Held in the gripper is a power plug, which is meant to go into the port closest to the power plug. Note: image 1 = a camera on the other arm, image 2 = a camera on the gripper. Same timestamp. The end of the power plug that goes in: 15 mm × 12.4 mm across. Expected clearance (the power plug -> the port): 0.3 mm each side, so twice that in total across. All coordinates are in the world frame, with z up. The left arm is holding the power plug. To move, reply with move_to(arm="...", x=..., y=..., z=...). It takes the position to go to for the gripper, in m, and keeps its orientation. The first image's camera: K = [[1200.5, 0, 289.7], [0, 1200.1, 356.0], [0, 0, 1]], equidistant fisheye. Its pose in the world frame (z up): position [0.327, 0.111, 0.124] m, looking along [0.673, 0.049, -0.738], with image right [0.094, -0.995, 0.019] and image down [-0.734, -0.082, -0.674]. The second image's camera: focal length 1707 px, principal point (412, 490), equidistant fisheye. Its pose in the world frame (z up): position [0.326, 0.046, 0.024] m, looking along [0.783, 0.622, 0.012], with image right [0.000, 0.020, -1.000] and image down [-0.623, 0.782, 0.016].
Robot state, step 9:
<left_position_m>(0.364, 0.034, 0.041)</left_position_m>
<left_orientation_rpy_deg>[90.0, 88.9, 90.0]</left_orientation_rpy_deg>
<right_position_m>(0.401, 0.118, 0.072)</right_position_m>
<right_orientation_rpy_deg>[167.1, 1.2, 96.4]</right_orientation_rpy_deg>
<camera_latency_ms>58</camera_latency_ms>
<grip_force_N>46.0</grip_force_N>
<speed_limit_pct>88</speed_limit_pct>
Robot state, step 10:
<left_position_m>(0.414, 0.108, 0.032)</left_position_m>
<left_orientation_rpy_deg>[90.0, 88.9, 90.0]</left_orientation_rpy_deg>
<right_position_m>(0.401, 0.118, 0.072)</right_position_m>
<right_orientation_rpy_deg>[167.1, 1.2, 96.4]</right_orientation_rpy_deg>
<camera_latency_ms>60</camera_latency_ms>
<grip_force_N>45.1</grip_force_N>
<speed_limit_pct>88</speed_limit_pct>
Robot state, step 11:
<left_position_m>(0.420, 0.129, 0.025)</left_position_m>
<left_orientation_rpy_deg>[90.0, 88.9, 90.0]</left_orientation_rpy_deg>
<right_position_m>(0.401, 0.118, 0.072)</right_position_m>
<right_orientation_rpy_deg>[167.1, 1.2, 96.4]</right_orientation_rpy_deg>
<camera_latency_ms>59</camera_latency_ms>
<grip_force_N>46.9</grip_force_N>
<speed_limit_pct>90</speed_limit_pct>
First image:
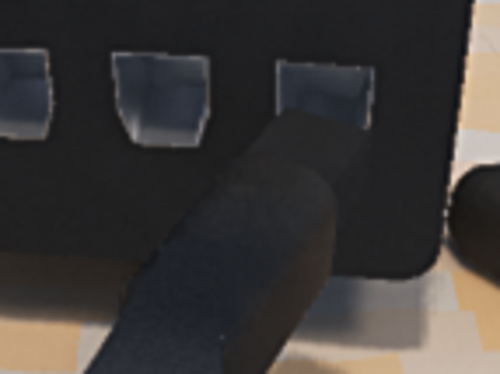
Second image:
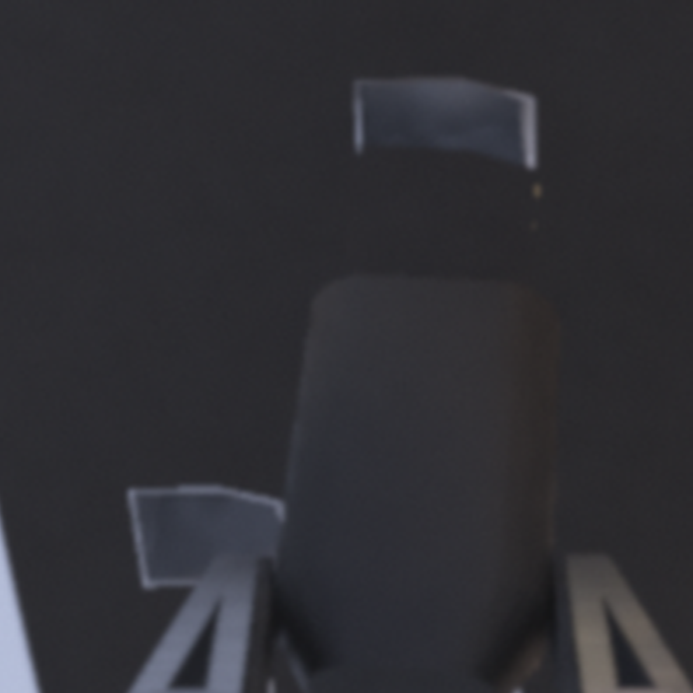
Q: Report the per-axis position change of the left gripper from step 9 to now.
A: (0.056, 0.095, -0.016)
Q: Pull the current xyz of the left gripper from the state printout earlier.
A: (0.420, 0.129, 0.025)
